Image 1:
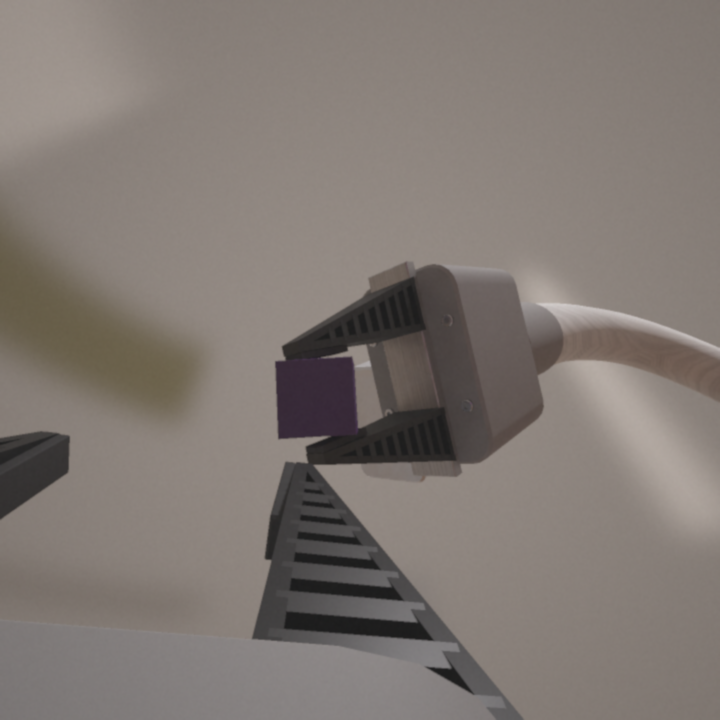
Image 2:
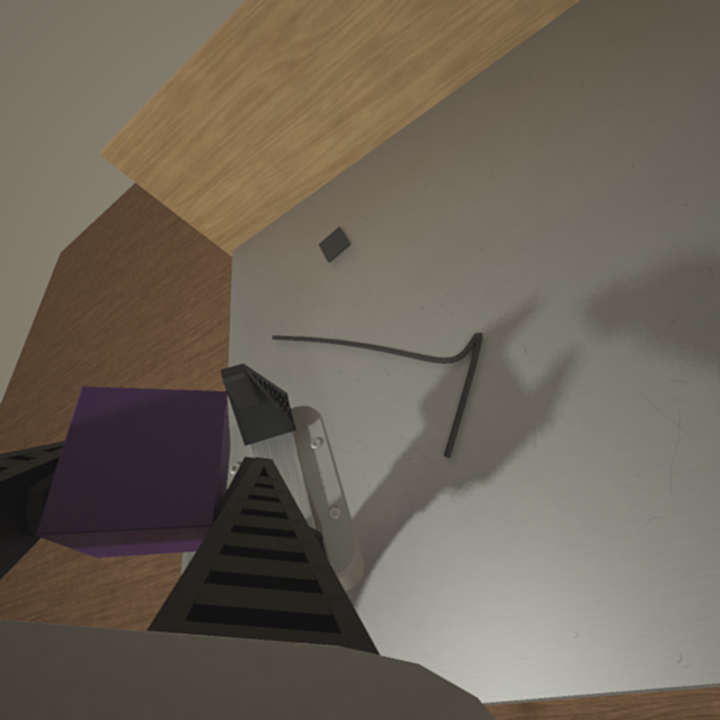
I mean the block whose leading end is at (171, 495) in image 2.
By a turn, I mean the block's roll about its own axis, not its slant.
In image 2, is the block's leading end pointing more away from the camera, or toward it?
Away

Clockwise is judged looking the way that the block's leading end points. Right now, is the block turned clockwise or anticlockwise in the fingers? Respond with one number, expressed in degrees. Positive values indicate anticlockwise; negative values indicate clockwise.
+9
